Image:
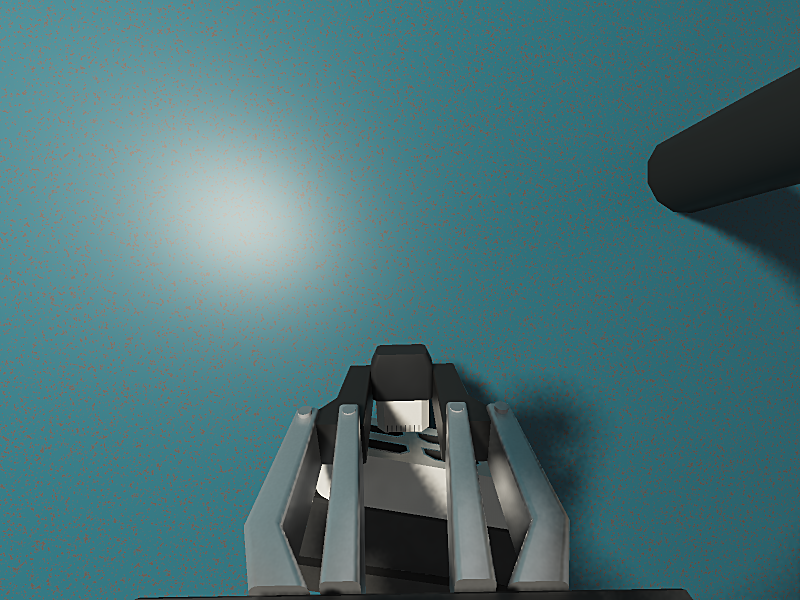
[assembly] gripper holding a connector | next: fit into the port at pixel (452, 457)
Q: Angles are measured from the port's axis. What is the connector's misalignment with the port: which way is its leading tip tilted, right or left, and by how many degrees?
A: Right, 9 degrees
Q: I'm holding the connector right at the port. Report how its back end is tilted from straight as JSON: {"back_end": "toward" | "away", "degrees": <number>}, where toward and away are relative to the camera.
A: {"back_end": "toward", "degrees": 24}
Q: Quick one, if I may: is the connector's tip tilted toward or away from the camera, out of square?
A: Away
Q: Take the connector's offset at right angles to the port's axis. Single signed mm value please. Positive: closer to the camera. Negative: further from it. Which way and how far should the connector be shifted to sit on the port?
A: 5
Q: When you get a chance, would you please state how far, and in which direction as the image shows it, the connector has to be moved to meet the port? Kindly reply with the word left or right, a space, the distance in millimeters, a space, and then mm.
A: right 24 mm
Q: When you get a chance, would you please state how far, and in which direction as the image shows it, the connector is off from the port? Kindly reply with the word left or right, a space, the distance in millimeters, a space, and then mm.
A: left 24 mm
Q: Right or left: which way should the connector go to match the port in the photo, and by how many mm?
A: Right, 24 mm
